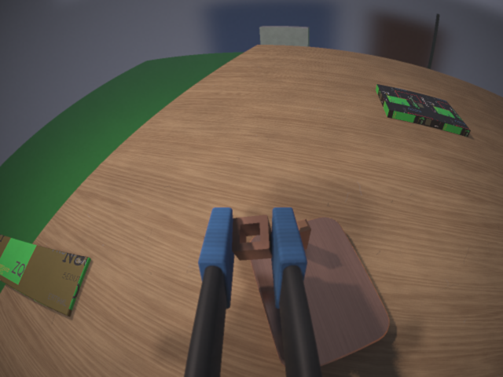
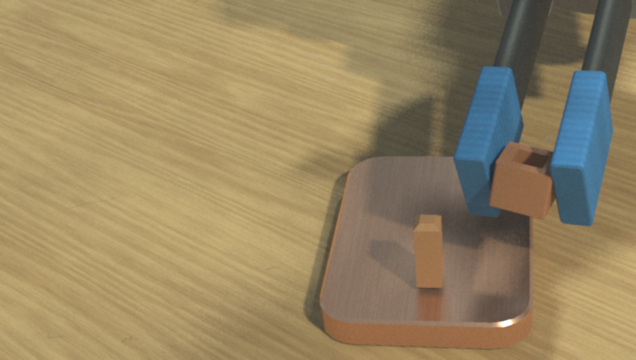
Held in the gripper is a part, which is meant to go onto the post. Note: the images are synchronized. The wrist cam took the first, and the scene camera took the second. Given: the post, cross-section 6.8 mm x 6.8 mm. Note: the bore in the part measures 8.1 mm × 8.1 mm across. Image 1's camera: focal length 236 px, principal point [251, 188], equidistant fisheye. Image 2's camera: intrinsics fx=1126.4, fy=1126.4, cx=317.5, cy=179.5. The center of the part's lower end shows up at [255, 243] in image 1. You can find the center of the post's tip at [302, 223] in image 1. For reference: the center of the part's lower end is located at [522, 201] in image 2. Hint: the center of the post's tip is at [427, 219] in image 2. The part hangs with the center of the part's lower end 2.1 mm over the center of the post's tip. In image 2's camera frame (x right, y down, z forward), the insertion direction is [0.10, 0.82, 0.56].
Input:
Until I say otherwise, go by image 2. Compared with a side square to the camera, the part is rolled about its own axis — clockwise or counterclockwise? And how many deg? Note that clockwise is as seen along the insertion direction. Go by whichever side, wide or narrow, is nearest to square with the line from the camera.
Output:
9.1° clockwise
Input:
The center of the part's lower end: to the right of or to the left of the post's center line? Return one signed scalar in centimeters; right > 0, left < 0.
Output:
+2.5
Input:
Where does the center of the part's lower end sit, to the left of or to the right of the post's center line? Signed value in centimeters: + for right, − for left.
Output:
+2.5
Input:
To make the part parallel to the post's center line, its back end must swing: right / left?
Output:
left
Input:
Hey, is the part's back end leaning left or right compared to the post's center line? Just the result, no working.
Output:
right
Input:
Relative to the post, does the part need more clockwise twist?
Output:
No.
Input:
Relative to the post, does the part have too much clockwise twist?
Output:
Yes.
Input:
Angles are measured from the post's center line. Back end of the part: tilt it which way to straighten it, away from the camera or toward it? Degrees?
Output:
Toward the camera, 7.7°
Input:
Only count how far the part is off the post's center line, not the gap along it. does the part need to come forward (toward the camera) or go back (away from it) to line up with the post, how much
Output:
forward, 4 mm
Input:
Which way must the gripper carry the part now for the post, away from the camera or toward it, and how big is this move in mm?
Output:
Toward the camera, 4 mm.
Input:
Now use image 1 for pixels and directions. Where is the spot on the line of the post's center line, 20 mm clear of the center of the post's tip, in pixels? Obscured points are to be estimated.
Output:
[306, 195]
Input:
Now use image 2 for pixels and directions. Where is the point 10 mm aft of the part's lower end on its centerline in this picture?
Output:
[529, 166]
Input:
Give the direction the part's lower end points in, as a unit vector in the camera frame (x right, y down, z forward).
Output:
[-0.08, 0.88, 0.46]
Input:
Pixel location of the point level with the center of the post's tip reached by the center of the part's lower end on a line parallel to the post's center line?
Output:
[522, 207]
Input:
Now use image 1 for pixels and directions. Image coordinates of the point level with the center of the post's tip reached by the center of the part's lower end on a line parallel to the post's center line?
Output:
[255, 246]
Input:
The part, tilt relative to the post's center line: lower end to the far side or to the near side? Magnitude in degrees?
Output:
10.6° to the far side
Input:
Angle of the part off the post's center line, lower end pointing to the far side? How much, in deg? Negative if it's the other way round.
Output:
+10.6
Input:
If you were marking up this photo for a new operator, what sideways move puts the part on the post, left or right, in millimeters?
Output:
Right, 21 mm
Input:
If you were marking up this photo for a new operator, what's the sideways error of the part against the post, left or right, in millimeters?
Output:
Left, 21 mm
